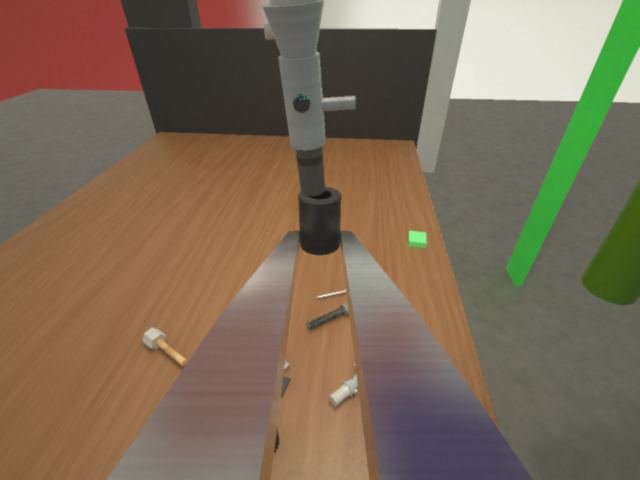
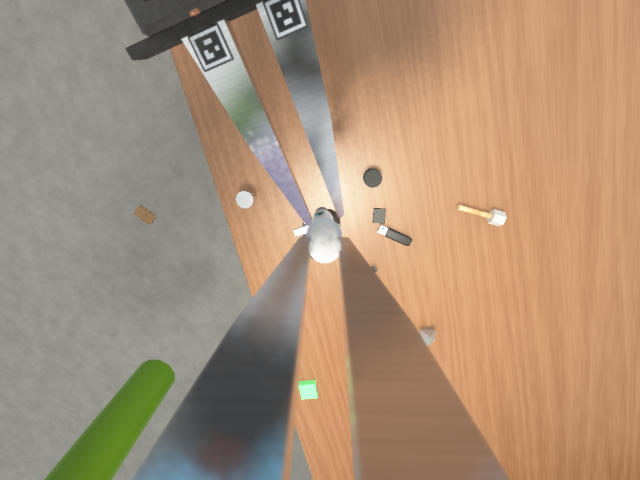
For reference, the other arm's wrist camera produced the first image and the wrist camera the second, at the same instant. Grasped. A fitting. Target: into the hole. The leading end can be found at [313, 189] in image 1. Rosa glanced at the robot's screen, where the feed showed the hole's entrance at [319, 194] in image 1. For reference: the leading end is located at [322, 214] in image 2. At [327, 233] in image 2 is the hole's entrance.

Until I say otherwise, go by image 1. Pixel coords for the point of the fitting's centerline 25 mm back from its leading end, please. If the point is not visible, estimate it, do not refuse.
[305, 118]
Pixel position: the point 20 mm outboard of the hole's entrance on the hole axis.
[319, 144]
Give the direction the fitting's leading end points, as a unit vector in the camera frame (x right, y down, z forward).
[0.08, 0.78, 0.63]
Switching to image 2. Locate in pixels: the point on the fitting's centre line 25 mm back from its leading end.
[322, 222]
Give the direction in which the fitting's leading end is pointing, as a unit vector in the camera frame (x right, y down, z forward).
[-0.01, -0.25, 0.97]
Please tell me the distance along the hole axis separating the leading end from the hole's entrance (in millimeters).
8.7 mm
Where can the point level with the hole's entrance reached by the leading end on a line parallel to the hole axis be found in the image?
[322, 209]
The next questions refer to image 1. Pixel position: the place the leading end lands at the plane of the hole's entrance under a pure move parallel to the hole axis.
[313, 212]
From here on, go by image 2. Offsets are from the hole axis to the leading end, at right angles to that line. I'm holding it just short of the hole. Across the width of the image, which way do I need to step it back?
To the right.
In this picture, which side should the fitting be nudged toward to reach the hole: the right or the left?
It should be nudged toward the right.
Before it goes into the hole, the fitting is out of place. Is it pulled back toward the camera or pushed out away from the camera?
Pulled back
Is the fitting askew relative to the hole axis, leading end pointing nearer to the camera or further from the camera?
Further
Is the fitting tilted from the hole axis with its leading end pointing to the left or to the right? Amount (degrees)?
Left, 1°
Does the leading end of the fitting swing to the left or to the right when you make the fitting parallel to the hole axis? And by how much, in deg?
Right, 1°
